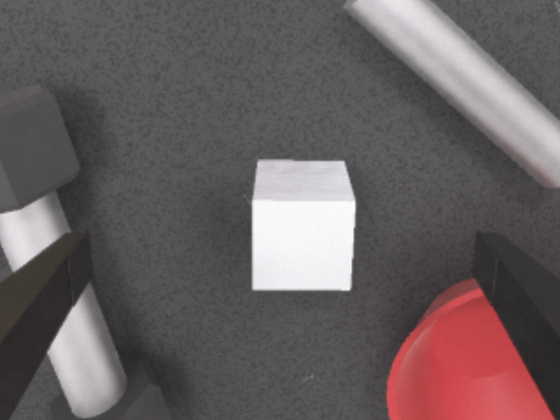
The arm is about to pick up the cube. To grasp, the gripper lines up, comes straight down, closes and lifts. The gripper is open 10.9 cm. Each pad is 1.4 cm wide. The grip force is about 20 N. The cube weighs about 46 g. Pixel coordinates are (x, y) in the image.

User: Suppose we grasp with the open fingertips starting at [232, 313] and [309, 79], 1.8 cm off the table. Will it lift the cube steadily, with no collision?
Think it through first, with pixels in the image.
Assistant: Way in: clear.
The fingers overlap it by 2.0 cm from their tips.
Width at the pads: 3.9 cm
Once gripped, the pads press on it about 5° from head-on.
Weight: about 46 g
Center of mass: [301, 221], 1.5 cm horizontally from the middle of where it's gripped
The pads can hold that.
Answer: Yes
